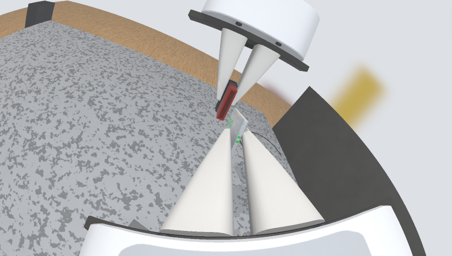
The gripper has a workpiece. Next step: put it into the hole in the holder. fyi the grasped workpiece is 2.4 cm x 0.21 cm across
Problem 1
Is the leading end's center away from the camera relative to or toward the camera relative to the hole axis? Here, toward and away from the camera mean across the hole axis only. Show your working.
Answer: Leading end at (228,124), hole at (226,105)
Gap along the axis ≈ 22.7 mm
Pushed straight in, it lands at (227,110)
Its miss has a component of 5.4 px away from the camera
Scale that way ≈ 1.14 px/mm
Offset = 5.4 / 1.14 = 4.7 mm
Answer: Away

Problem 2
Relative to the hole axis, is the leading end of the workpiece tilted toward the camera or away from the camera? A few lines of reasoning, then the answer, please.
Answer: Leading end at (228,124)
30 mm back along its center line: (236,141)
If it were straight, that would be at (230,151)
The difference has a component of 9.4 px toward the camera
At about 1.52 px/mm, that's 9.4 / 1.52 = 6.2 mm
Its back end leans asin(6.2 / 30) = 12° that way, so its leading end points away from the camera
Answer: Away

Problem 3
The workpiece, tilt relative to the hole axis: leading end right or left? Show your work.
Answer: Leading end at (228,124)
30 mm back along its center line: (236,141)
If it were straight, that would be at (230,151)
The difference has a component of 6.0 px right
At about 1.91 px/mm, that's 6.0 / 1.91 = 3.1 mm
Its back end leans asin(3.1 / 30) = 6° that way, so its leading end points left
Answer: Left

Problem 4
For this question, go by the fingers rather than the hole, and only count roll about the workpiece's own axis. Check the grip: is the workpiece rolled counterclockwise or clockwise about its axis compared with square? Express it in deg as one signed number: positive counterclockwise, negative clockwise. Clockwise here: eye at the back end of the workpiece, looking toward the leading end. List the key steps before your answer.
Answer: Across its leading end, its midline runs from (222,139) to (235,108)
Square in the fingers, that would run from (229,140) to (227,107)
So it's rolled about 27° clockwise
Answer: -27

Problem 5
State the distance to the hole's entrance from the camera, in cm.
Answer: 13.1 cm

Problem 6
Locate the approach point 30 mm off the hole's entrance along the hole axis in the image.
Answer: (227,123)

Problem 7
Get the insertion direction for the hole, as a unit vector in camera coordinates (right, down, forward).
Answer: [-0.02, -0.51, 0.86]

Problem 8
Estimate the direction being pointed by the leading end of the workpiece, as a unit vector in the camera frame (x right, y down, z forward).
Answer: [-0.11, -0.31, 0.94]
